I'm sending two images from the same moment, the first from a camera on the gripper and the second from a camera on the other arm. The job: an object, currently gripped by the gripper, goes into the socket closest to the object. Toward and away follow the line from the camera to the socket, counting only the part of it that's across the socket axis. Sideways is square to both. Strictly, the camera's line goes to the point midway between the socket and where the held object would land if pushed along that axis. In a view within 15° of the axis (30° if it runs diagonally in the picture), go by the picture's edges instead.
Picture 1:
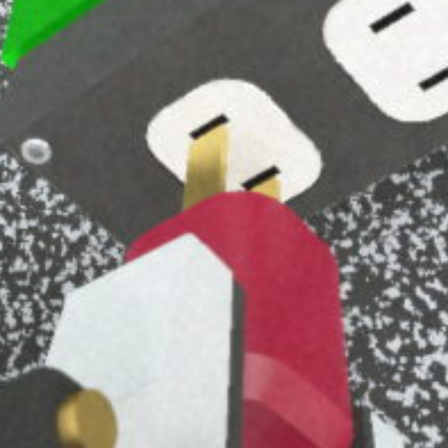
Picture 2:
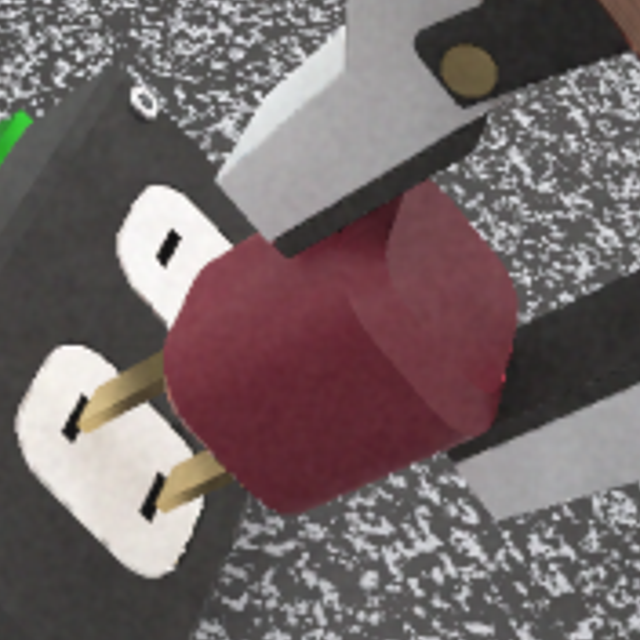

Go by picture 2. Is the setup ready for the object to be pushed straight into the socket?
Yes. It's lined up and straight, so slide it straight in.

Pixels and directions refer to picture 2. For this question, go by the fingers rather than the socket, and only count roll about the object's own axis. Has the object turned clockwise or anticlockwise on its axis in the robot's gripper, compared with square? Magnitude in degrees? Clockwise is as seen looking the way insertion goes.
Anticlockwise, 3°
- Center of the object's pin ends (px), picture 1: (235, 161)
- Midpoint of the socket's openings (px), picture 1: (235, 153)
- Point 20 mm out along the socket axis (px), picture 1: (231, 258)
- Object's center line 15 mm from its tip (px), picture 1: (232, 239)
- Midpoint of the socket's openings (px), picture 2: (116, 458)
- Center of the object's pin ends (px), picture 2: (128, 451)
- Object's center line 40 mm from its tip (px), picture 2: (411, 305)
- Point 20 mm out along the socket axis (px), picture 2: (246, 391)
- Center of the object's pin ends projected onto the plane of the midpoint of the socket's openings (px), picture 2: (116, 457)
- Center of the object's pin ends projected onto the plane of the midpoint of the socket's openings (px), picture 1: (235, 153)

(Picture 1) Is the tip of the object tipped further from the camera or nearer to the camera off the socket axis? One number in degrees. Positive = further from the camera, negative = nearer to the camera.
0
